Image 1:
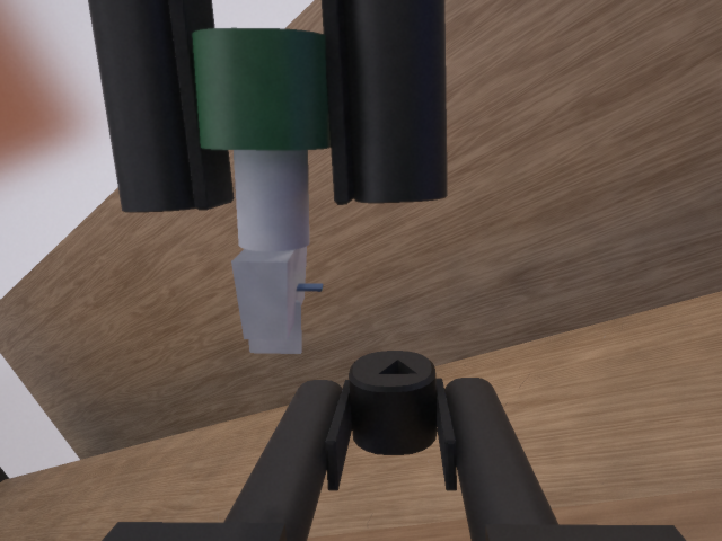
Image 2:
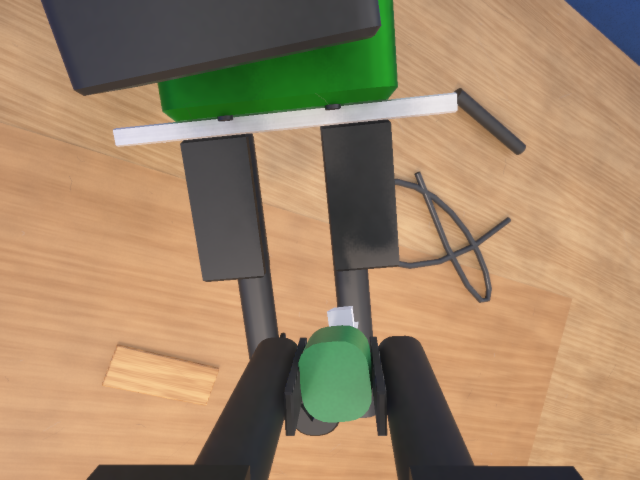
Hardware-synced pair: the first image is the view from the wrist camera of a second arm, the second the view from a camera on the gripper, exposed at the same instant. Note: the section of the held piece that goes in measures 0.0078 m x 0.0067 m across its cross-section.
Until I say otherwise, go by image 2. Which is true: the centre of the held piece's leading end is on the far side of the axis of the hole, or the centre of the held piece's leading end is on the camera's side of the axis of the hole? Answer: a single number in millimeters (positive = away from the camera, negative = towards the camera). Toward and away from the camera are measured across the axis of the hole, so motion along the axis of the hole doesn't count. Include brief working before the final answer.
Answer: Image 2: tip at (347, 329), hole at (310, 409)
Image 1: tip at (278, 347), hole at (397, 369)
Let g be the gap along the axis, d the offset away from image 2's camera, and s the offset to the right in image 2
s ≈ 9.4 mm
In image 2 it looks -25.8 mm out along the axis: 0.45 g + 0.89 d - 0.05 s = -25.8
In image 1 it looks 3.7 mm out along the axis: 0.9 g + 0.42 d + 0.1 s = 3.7
Solving: g = 21.4 mm, d = -39.3 mm
=> -39.3
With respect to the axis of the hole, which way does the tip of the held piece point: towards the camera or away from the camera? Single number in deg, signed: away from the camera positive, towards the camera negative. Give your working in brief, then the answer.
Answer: If it were straight, the held piece would be seen about 17° from end-on
It's seen about 17° from end-on
Its rear end leans 17 - 17 = 0°
=> 0
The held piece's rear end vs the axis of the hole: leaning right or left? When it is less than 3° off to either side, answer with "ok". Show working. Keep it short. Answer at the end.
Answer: Tip at (347, 329)
30 mm back along its center line: (339, 362)
If it were straight, that would be at (347, 363)
The difference has a component of 7.8 px left
At about 3.9 px/mm, that's 7.8 / 3.9 = 2.0 mm
Its rear end leans asin(2.0 / 30) = 4° that way, so its tip points right
=> left
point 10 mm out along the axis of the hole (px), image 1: (396, 327)
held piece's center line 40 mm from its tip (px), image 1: (267, 63)
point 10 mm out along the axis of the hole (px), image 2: (308, 422)
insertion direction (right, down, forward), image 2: [0.06, -0.12, 0.99]
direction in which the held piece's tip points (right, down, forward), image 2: [0.13, -0.11, 0.99]
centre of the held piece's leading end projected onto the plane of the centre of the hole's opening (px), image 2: (347, 312)
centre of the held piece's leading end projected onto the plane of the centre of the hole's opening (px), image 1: (291, 469)
